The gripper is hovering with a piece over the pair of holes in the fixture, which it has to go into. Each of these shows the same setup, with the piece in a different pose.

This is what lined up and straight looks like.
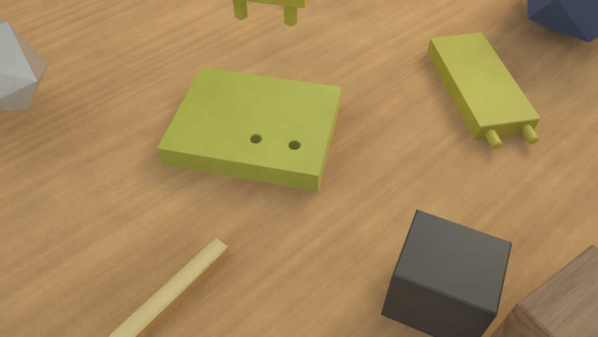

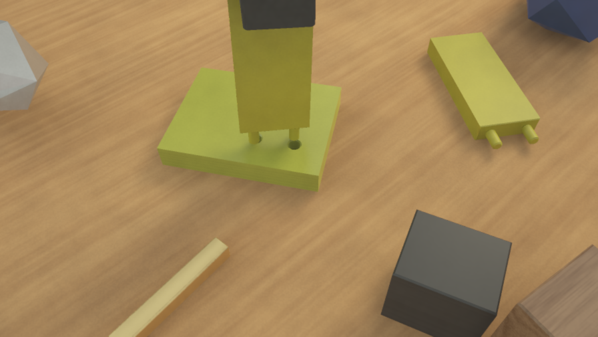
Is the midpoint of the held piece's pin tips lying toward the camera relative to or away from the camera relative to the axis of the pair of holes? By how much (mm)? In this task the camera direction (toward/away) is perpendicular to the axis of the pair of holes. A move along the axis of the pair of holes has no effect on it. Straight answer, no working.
0.0 mm

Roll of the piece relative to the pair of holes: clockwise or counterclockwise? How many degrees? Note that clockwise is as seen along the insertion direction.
counterclockwise, 22°

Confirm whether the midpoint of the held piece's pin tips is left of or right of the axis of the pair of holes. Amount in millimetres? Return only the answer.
left, 0.3 mm

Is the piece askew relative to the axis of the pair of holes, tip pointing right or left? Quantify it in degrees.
left, 2°

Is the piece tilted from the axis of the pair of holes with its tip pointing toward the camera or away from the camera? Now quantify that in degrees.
toward, 6°

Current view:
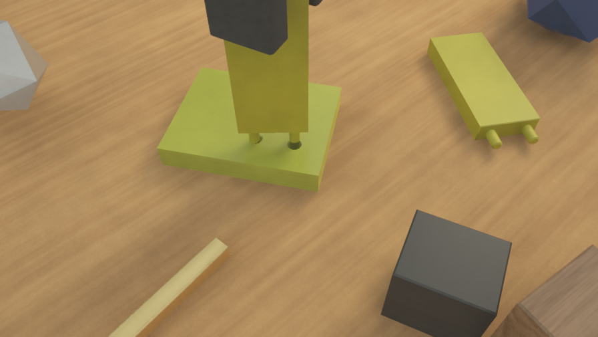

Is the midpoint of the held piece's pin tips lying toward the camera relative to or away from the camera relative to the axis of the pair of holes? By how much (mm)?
away, 0.1 mm

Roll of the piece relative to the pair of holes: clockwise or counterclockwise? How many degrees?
counterclockwise, 13°

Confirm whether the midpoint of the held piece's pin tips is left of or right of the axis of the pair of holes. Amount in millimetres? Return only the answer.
left, 0.1 mm

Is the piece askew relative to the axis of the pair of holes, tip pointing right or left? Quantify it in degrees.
0°

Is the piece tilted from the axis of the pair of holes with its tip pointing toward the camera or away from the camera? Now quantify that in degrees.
0°
